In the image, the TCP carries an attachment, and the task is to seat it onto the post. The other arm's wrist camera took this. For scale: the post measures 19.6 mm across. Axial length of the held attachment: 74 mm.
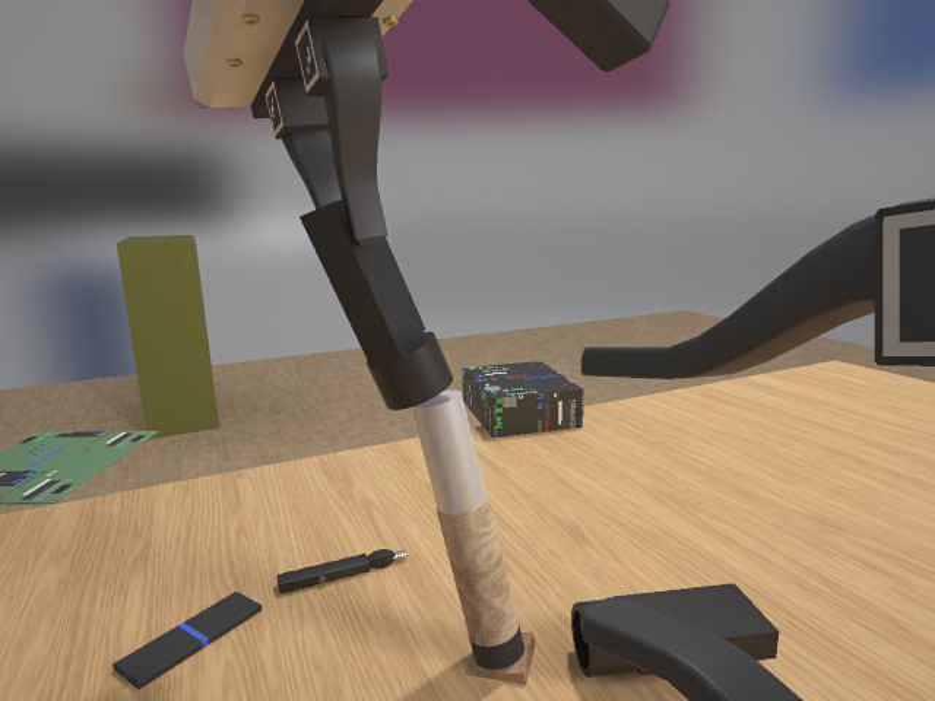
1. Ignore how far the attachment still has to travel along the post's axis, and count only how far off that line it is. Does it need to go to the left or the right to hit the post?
right
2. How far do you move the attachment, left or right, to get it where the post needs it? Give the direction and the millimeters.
5.1 mm right
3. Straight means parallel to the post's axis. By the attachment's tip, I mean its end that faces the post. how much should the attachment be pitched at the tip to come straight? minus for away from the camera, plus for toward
+5.1°
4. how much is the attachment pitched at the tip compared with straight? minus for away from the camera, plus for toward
-5.1°
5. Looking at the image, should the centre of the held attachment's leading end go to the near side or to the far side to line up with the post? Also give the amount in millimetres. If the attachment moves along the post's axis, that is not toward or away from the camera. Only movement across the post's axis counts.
Hard to tell from this view: probably between 5.0 mm to the near side and 6.0 mm to the far side. A closer look or another angle would help.
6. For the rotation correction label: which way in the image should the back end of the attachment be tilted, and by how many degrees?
Right, 9.6°
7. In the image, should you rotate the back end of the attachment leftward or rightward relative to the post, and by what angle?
Rightward, 9.6°
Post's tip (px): [436, 398]
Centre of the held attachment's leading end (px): [420, 391]
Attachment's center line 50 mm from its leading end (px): [363, 268]
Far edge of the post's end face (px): [434, 393]
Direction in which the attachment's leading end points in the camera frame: [0.37, 0.89, 0.28]
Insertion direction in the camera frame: [0.22, 0.96, 0.18]
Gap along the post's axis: 4.5 mm
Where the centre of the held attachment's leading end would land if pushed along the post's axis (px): [423, 403]
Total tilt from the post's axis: 10.9 deg
